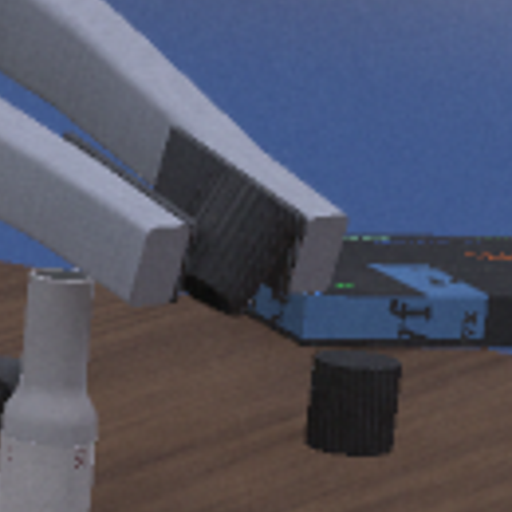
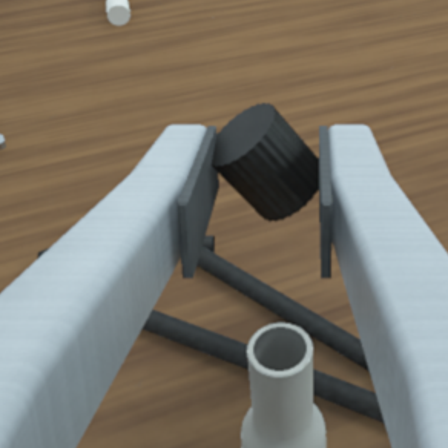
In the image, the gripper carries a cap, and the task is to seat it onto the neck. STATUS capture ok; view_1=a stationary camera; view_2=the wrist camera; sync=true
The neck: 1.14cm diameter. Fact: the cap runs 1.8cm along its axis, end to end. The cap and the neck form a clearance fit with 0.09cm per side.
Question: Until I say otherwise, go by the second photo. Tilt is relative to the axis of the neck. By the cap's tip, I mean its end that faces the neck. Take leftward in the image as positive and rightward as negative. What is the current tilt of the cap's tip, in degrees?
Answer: -35°
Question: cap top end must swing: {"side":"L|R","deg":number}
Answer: {"side":"R","deg":35}
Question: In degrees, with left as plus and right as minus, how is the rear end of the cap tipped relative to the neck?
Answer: +35°
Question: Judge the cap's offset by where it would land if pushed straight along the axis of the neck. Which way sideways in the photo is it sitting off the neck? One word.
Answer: right
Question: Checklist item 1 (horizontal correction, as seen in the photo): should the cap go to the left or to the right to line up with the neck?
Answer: Left
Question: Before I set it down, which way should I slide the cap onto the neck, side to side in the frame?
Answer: Left
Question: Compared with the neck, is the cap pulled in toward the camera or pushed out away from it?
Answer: Pushed out
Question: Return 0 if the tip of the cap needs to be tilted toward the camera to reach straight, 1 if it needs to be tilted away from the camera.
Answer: 1
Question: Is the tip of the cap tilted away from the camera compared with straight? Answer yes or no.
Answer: no
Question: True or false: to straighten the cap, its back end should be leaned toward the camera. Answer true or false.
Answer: true
